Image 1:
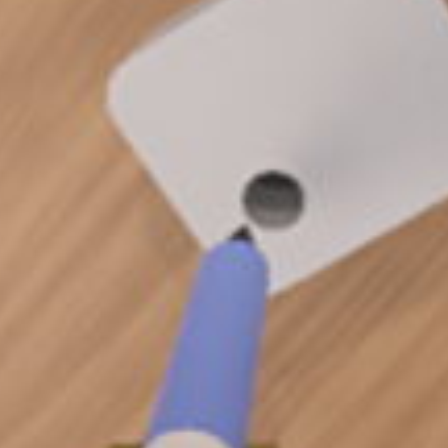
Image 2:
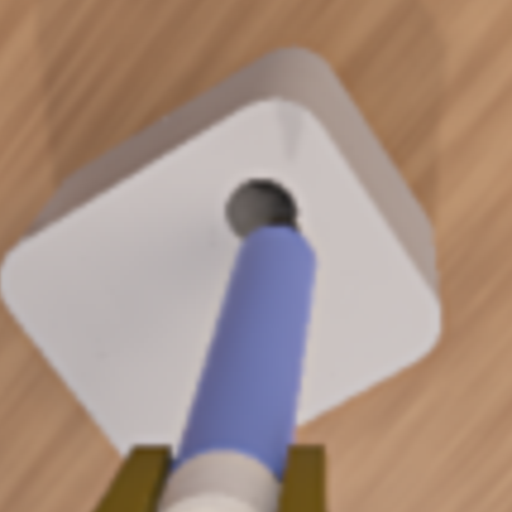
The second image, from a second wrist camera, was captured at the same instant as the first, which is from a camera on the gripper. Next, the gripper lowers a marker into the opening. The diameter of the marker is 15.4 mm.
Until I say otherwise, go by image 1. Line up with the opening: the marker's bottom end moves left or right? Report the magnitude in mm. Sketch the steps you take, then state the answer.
Leading end at (245, 226), opening at (273, 201)
Gap along the axis ≈ 7.1 mm
Pushed straight in, it lands at (247, 215)
Its miss has a component of 22.6 px left
Scale that way ≈ 4.08 px/mm
Offset = 22.6 / 4.08 = 5.5 mm
So: Right, 5.5 mm
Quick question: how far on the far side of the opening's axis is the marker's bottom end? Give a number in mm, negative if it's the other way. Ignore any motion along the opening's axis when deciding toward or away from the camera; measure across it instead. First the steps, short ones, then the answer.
Image 1: leading end at (245, 226), opening at (273, 201)
Image 2: leading end at (288, 208), opening at (261, 212)
Let g be the gap along the axis, d the offset away from image 1's camera, and s the offset to the right in image 1
s ≈ -5.5 mm
In image 1 it looks 7.0 mm out along the axis: 0.35 g + 0.94 d + 0.03 s = 7.0
In image 2 it looks -2.1 mm out along the axis: 0.4 g - 0.92 d + 0.07 s = -2.1
Solving: g = 7.1 mm, d = 5.0 mm
So: 5.0
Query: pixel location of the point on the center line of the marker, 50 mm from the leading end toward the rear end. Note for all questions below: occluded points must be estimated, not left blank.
(223, 324)
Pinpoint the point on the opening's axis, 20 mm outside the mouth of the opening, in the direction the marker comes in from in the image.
(268, 232)
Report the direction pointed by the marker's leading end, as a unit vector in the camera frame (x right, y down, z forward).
[0.00, -0.29, 0.96]
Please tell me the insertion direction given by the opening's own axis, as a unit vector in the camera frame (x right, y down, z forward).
[0.00, -0.29, 0.96]
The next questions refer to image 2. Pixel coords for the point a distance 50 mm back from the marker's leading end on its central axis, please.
(263, 324)
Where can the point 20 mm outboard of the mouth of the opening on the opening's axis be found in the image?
(250, 251)
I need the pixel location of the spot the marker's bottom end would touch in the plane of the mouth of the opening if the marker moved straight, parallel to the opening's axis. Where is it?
(291, 195)
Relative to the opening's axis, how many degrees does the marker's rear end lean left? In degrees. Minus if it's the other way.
0
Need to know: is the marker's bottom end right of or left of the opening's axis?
Right
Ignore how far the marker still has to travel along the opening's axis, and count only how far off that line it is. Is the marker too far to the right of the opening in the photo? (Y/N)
Y
